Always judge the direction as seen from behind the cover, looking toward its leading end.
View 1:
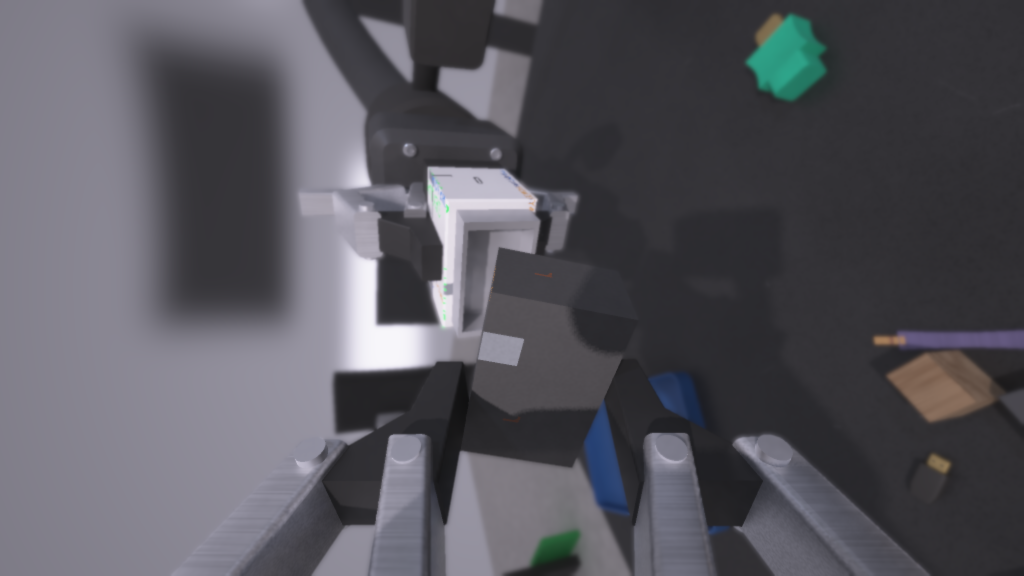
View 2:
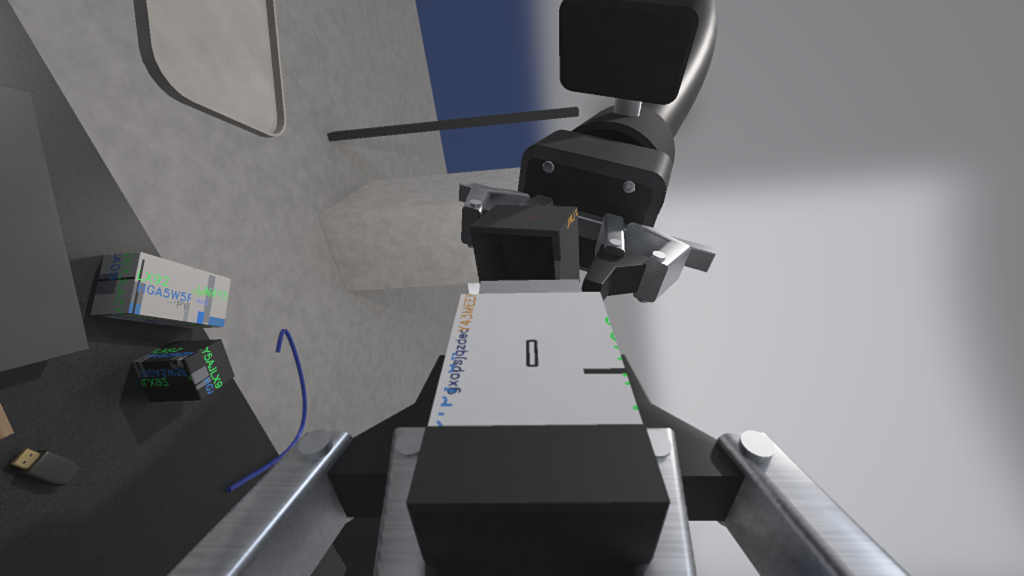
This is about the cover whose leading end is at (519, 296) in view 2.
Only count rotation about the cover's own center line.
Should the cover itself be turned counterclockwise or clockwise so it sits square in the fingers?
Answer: Counterclockwise
